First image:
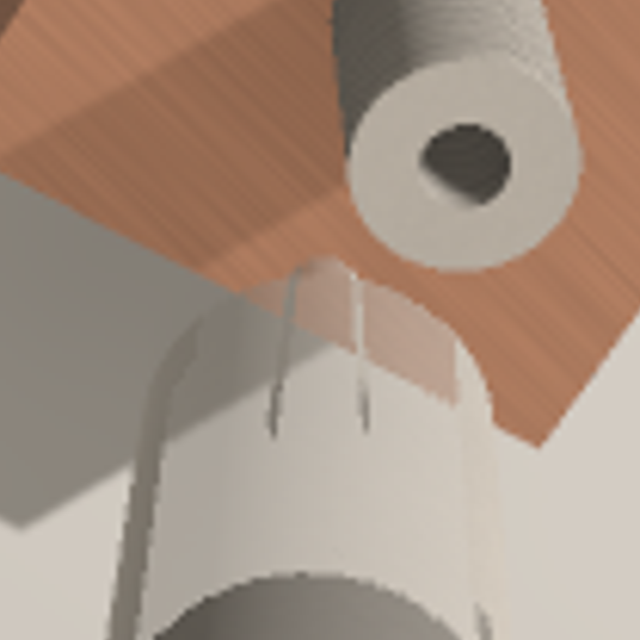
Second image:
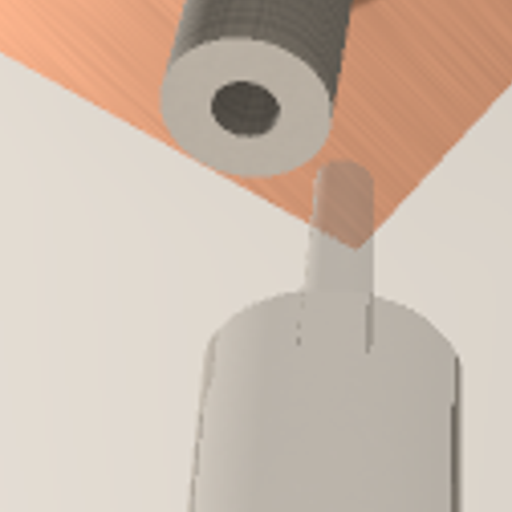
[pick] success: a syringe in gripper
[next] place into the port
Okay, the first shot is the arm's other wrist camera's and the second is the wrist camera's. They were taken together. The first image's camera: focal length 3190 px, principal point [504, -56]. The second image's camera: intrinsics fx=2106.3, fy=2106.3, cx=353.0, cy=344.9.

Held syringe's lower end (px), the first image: [323, 291]
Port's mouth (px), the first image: [465, 166]
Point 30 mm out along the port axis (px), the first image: [514, 417]
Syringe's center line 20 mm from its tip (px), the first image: [318, 438]
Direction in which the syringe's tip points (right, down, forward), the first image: [-0.04, -0.29, 0.96]
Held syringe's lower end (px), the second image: [343, 179]
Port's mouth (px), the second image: [245, 109]
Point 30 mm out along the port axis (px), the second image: [190, 354]
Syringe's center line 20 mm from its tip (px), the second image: [332, 372]
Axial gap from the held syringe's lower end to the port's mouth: 11.1 mm
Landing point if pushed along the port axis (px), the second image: [357, 96]
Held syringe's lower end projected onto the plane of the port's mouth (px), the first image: [315, 204]

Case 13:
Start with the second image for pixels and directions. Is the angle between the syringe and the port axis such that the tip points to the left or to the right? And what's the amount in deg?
Left, 4.5°

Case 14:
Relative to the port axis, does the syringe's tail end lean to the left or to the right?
Right

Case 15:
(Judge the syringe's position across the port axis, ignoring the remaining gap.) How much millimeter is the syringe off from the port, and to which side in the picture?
9.0 mm to the right

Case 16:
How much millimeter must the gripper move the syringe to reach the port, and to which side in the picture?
9.0 mm to the left

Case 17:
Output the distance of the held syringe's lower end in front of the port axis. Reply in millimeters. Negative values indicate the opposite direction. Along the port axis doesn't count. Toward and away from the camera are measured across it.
+3.8

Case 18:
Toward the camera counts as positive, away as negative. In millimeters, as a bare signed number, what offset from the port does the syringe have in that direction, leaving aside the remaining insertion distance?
3.8

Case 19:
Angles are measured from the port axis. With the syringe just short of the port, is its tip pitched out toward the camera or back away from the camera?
Out toward the camera
